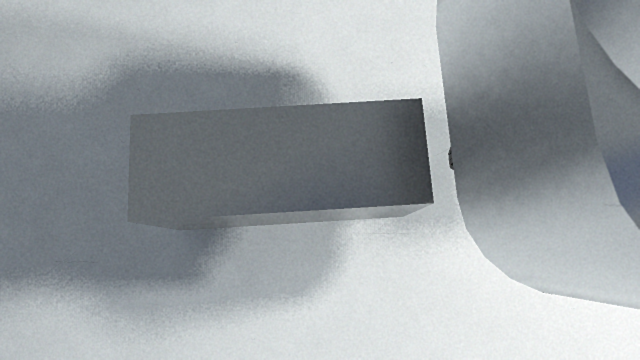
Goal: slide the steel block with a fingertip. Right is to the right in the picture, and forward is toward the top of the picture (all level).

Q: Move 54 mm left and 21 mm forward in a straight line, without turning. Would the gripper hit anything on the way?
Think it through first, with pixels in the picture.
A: Path of the gripper's tip: (462, 159) to (343, 115)
Height above the table: 32 mm to 32 mm
After 18 mm, a finger hits the steel block at (432, 121).
Answer: Yes.
